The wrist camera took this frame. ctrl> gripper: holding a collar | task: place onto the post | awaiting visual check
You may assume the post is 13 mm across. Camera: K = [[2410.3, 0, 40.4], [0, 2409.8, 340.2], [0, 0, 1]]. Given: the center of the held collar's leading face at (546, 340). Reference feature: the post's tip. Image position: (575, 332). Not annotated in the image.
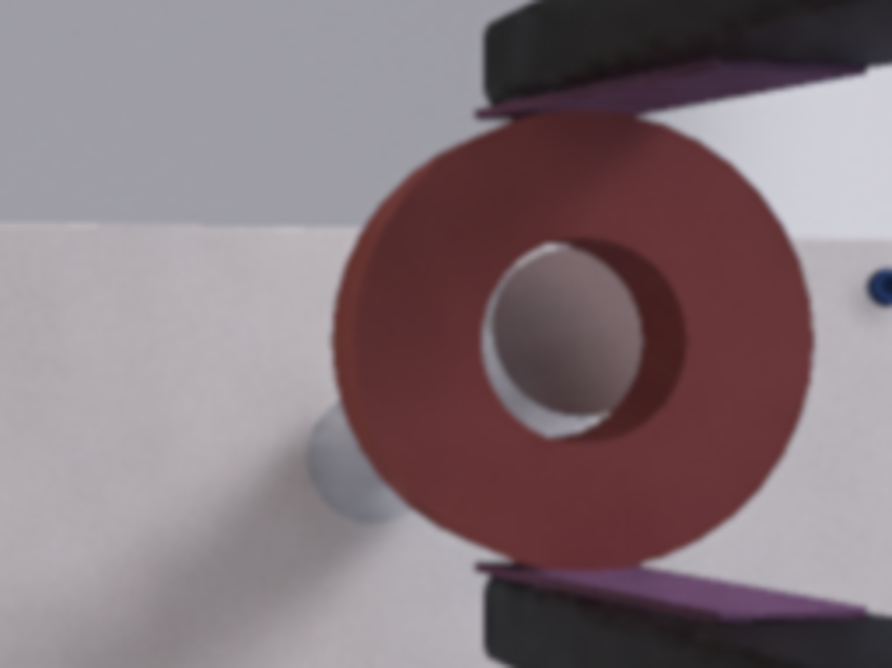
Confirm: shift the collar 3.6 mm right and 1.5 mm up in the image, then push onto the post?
No. Swing the collar's tail end 6 degrees right and 12 degrees up in the image, pivoting on its leading end. Then make that move, and push it straight on.
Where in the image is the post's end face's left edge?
(491, 329)
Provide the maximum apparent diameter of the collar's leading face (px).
432 px
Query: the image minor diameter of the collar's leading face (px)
426 px
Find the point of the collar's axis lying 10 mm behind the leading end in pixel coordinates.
(579, 340)
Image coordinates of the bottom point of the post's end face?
(579, 417)
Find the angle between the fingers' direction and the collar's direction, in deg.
14 degrees
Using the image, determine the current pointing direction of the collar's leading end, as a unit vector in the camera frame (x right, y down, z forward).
[-0.02, 0.00, 1.00]
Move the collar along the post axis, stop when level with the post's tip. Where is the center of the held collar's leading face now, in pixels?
(529, 351)
